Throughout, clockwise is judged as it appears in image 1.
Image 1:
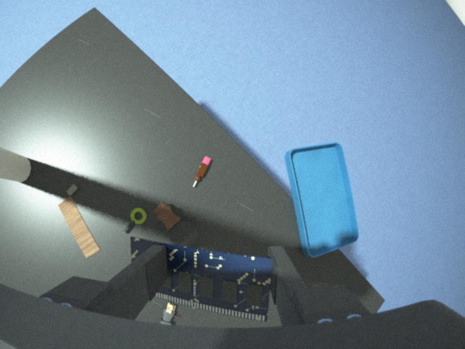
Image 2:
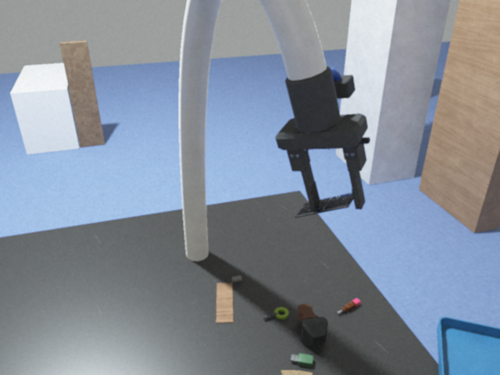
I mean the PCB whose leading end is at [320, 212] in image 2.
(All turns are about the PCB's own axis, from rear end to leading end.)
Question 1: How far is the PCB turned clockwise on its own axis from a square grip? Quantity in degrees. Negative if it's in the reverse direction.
+17
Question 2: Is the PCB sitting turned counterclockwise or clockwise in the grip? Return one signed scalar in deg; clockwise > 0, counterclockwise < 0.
+17
